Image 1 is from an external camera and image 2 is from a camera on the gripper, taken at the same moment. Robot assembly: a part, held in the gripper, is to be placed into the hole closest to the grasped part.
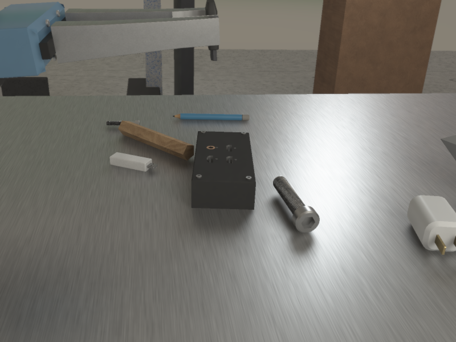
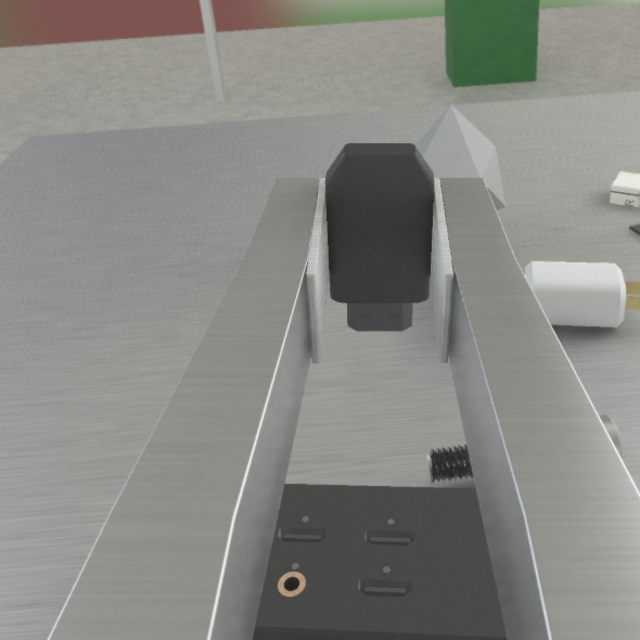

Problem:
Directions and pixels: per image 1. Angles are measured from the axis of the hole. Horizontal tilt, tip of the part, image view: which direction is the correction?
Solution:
Left

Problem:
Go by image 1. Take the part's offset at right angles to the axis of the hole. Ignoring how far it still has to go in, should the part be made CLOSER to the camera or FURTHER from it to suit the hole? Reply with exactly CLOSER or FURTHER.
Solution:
FURTHER

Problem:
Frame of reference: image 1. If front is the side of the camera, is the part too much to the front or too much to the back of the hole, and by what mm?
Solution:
Too much to the front, 3.5 mm.

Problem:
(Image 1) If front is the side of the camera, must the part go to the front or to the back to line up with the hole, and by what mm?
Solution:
To the back, 3.5 mm.

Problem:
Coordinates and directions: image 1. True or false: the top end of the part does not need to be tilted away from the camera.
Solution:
False

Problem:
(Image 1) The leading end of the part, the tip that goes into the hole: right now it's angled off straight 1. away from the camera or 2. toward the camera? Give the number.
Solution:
1

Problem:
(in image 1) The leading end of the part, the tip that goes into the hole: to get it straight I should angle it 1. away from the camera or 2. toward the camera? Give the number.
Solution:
2
